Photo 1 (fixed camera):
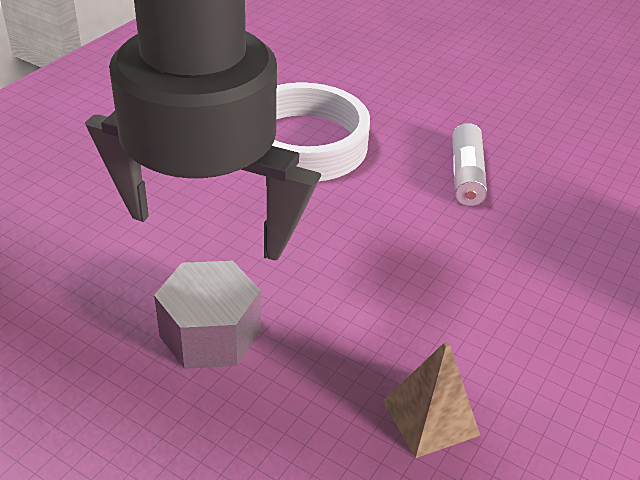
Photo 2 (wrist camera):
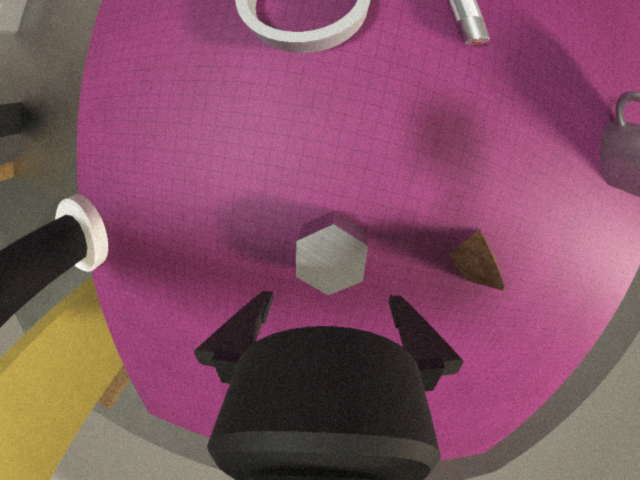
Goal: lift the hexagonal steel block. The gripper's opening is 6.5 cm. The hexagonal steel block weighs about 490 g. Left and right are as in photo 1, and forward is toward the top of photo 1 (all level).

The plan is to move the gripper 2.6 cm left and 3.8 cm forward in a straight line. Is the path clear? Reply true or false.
true
